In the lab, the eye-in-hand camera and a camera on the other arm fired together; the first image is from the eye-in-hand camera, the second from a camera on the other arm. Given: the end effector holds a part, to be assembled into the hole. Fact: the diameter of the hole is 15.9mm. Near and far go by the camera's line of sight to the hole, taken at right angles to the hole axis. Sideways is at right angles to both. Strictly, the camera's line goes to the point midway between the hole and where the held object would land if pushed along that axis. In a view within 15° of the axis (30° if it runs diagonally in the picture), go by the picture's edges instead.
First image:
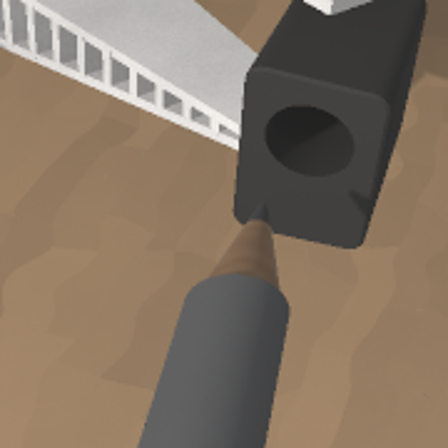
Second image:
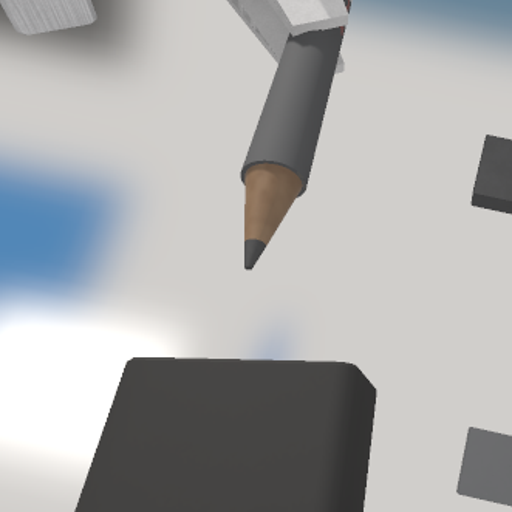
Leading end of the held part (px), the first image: [263, 206]
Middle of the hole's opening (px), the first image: [309, 142]
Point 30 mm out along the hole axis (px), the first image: [255, 259]
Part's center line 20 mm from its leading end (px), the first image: [240, 299]
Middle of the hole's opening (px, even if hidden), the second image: [231, 373]
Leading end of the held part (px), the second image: [248, 268]
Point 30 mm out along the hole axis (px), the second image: [268, 224]
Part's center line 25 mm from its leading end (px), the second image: [277, 171]
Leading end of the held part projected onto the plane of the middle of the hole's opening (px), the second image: [222, 371]
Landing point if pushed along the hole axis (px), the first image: [298, 135]

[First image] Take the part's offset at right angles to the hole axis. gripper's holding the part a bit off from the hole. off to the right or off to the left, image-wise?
to the left

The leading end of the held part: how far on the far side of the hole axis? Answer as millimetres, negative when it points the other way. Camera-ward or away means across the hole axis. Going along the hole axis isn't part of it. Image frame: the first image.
-0.3

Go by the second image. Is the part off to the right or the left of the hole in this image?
The left

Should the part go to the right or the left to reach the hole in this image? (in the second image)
The right
